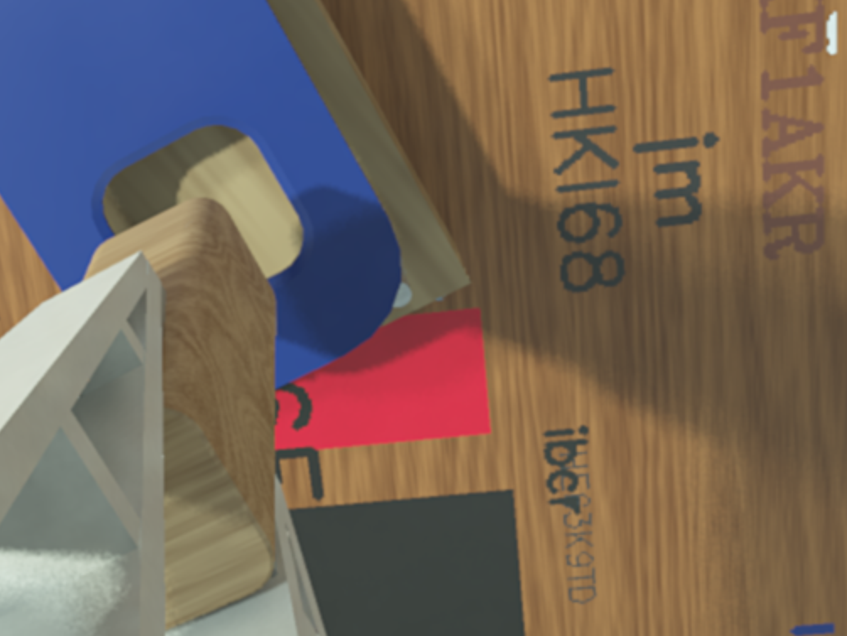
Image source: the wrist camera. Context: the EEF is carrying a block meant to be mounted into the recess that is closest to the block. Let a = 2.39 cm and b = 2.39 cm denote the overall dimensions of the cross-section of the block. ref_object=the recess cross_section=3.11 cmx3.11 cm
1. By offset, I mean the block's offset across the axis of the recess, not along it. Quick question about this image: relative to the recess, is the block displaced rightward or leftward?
It's displaced leftward.
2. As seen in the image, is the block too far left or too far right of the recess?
Too far left
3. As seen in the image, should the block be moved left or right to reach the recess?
Right
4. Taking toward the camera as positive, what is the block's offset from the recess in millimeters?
-0.8 mm
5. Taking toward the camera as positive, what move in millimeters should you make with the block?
0.8 mm
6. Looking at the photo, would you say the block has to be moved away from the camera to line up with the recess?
No
